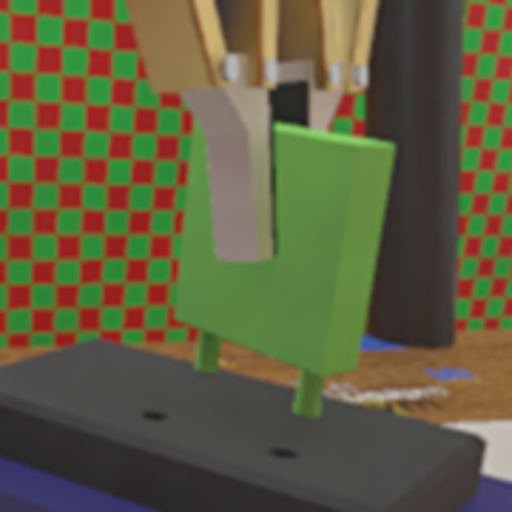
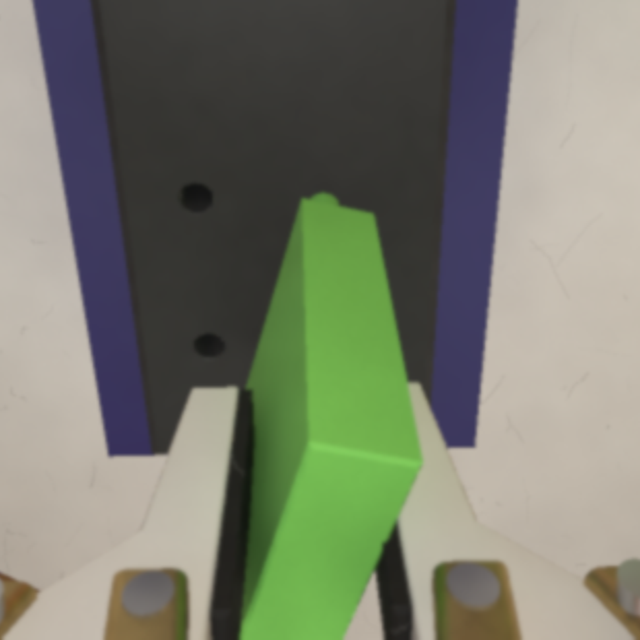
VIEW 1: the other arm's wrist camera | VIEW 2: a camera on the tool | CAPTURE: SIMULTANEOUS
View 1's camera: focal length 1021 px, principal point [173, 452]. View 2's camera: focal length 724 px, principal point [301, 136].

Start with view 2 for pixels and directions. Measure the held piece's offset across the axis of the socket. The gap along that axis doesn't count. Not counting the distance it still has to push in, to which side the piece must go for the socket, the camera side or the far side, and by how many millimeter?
To the far side, 3.7 mm.
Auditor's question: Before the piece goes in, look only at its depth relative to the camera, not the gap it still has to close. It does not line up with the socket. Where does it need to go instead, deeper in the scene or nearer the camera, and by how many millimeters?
Deeper in the scene, 3.7 mm
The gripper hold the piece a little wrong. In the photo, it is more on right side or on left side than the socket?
Right side
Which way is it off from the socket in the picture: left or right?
Right
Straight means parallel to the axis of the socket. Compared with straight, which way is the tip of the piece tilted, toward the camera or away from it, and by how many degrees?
Toward the camera, 2°
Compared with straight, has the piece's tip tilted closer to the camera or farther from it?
Closer to the camera.
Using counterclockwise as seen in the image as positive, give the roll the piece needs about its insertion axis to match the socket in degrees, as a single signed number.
16
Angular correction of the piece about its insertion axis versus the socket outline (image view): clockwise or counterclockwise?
counterclockwise
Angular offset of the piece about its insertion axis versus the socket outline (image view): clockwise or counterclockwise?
clockwise
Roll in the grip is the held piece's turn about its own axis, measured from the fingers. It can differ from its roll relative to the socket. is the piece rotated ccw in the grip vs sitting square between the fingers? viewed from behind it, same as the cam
no
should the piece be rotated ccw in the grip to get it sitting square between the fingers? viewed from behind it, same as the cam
yes
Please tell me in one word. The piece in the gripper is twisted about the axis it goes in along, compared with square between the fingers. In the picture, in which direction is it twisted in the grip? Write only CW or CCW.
CW
